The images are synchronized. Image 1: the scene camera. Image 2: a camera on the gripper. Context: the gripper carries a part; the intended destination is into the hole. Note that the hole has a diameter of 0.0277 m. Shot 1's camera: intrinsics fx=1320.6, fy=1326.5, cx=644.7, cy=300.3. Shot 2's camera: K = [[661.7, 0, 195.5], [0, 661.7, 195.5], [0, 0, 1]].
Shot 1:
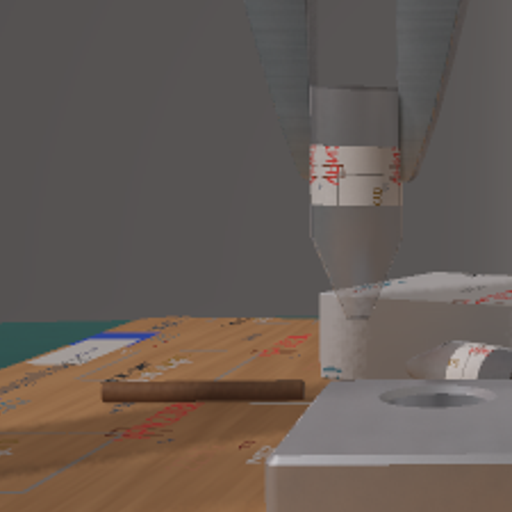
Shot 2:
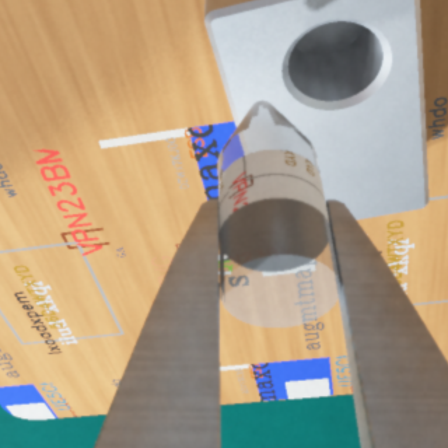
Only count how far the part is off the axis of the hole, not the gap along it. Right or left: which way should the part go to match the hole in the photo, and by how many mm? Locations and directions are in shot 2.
Right, 22.1 mm
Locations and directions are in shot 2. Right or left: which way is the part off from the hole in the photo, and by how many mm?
Left, 22.1 mm
